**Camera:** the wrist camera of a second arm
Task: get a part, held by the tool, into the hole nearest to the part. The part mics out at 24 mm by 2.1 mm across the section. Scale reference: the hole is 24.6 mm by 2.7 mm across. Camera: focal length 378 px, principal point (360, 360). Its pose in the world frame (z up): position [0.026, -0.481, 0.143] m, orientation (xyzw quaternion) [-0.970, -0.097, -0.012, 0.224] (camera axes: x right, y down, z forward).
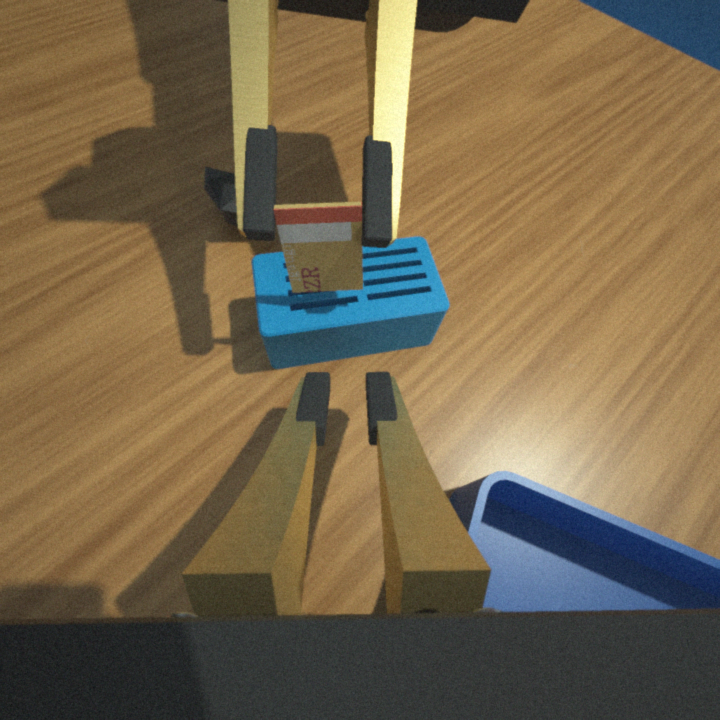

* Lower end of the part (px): (327, 289)
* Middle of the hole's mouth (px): (324, 302)
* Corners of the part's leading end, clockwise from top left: (292, 288), (362, 285), (362, 290), (292, 292)
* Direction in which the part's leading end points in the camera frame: [0.02, 0.56, 0.83]
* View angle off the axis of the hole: 34 degrees
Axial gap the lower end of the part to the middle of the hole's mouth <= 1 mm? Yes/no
No
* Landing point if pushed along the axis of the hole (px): (328, 302)
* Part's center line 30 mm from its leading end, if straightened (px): (326, 222)
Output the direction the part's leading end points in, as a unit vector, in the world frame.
[0.11, -0.13, -0.99]
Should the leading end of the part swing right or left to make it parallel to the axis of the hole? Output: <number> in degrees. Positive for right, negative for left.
-4
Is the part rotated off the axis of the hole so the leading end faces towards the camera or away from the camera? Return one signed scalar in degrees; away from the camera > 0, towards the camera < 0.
-9
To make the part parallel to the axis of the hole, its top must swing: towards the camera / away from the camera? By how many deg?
Towards, 9 degrees
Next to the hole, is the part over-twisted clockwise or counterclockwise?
clockwise
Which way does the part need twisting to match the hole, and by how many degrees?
Counterclockwise, 10°
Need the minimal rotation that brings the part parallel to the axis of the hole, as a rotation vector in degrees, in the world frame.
[7, 6, 0]
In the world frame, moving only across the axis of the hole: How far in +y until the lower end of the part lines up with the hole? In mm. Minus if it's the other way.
0
